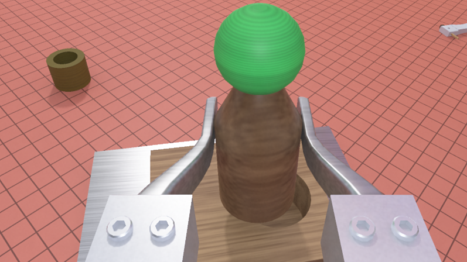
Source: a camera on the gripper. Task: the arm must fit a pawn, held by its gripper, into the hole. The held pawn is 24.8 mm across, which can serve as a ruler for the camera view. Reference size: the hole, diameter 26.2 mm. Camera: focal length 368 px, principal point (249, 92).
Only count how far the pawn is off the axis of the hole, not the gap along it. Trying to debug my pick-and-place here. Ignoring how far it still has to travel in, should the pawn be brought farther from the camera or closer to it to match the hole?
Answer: Farther
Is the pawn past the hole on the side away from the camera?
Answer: No
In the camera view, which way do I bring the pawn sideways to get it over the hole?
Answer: To the right
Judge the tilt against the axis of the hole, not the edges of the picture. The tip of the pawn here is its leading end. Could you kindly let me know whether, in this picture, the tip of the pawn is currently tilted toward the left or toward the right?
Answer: The tip is tilted toward the right.
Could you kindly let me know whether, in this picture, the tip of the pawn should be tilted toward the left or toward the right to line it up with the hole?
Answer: The tip should be tilted toward the left.
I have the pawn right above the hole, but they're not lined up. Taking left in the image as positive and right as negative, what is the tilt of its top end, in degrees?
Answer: 3.2°
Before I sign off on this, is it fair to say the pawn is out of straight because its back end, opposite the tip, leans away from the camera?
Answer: Yes
